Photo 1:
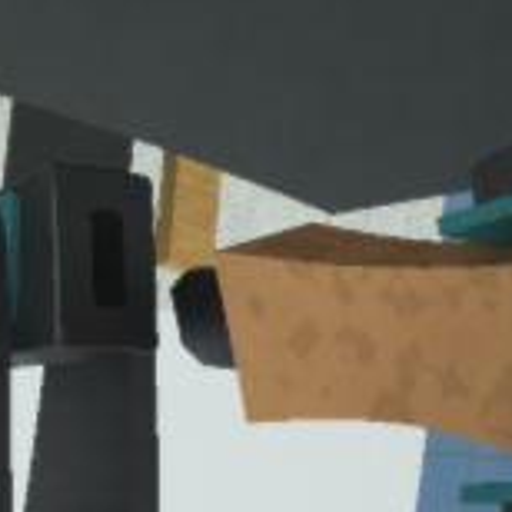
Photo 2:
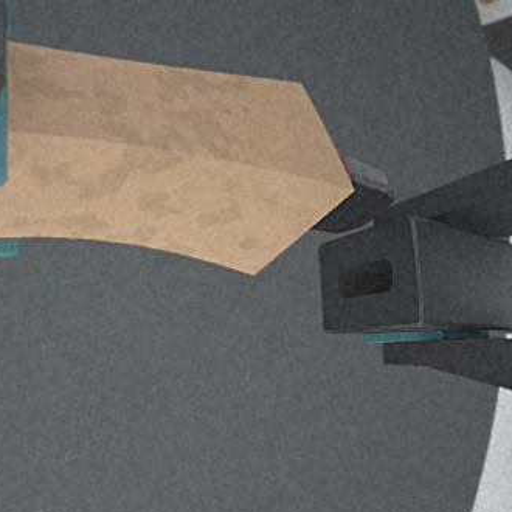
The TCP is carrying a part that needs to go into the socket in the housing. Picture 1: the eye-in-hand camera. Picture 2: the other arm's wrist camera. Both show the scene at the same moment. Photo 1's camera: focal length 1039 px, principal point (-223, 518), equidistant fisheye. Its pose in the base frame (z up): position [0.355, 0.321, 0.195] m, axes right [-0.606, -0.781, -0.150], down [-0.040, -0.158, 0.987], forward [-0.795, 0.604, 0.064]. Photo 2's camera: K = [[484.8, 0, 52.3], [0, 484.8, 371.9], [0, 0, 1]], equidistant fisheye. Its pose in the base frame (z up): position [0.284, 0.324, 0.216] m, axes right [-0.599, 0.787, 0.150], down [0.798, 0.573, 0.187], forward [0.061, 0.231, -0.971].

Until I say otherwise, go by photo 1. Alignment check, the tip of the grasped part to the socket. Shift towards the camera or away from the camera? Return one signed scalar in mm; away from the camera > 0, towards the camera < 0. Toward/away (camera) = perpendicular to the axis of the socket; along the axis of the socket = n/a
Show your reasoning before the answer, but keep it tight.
Photo 1: tip at (184, 315), socket at (108, 257)
Photo 2: tip at (373, 206), socket at (363, 279)
Let g be the gap along the axis, d the offset away from photo 1's camera, and s the offset downward in photo 1
s ≈ 7.6 mm
In photo 1 it looks 6.2 mm out along the axis: 0.56 g + 0.82 d - 0.05 s = 6.2
In photo 2 it looks -8.8 mm across the axis (down is positive): -0.91 d - 0.42 s = -8.8
Solving: g = 2.7 mm, d = 6.2 mm
So: -6.2

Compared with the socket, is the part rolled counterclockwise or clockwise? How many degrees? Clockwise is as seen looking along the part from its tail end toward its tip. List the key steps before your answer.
Across its tip, its midline runs from (177, 283) to (190, 346)
Matched to the socket, that would run from (185, 282) to (182, 347)
So it's rolled about 18° counterclockwise
So: Counterclockwise, 18°

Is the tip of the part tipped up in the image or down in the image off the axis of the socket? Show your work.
Tip at (184, 315)
30 mm back along its center line: (395, 328)
If it were straight, that would be at (393, 285)
The difference has a component of 42.9 px down in the image
At about 12.14 px/mm, that's 42.9 / 12.14 = 3.5 mm
Its tail end leans asin(3.5 / 30) = 7° that way, so its tip points up in the image
So: Up

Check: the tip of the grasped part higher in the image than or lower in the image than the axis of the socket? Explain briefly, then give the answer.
Tip at (184, 315), socket at (108, 257)
Gap along the axis ≈ 2.7 mm
Pushed straight in, it lands at (169, 317)
Its miss has a component of 71.1 px down in the image
Scale that way ≈ 9.4 px/mm
Offset = 71.1 / 9.4 = 7.6 mm
So: Lower
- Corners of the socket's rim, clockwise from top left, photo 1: (89, 206), (122, 210), (126, 309), (93, 306)
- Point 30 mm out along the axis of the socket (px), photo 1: (302, 207)
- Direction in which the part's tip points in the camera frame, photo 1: [-0.26, -0.19, 0.95]
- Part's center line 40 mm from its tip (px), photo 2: (38, 144)
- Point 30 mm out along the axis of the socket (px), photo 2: (149, 265)
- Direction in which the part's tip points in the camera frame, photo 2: [0.97, -0.02, 0.24]
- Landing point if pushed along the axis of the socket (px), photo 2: (387, 209)

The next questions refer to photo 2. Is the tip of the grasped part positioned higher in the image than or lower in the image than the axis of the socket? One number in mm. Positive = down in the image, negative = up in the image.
-9.2

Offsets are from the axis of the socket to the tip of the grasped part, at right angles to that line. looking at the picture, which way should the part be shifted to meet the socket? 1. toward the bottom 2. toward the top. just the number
1
